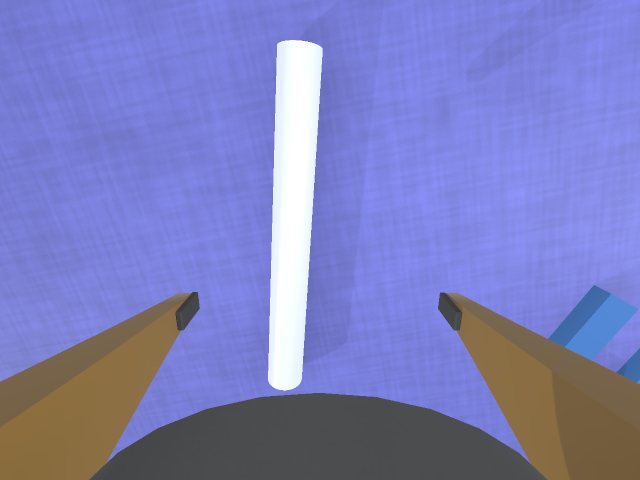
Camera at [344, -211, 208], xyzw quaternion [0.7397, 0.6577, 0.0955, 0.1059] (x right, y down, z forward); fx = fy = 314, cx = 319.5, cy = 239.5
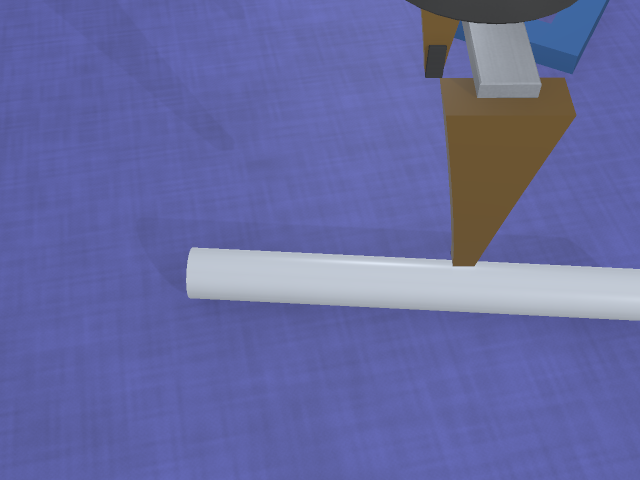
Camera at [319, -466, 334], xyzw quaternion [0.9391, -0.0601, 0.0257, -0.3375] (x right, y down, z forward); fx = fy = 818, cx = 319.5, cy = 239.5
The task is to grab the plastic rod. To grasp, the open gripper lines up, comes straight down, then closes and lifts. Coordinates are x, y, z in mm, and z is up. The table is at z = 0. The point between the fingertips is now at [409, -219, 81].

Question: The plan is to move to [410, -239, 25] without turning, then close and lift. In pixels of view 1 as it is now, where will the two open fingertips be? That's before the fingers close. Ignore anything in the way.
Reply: [200, 262] and [372, 262]

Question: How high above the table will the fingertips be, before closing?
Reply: 25 mm

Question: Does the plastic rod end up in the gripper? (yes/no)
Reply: no

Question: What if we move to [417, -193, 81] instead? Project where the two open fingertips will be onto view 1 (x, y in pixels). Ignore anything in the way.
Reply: [259, 308] and [496, 309]

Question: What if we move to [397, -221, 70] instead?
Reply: [197, 266] and [424, 266]

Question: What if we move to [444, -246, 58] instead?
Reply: [180, 342] and [374, 342]

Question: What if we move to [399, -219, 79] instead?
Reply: [195, 277] and [436, 278]

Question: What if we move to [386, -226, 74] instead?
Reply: [178, 248] and [417, 248]

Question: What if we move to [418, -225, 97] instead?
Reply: [175, 340] and [437, 340]

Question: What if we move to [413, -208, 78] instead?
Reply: [228, 301] and [460, 302]
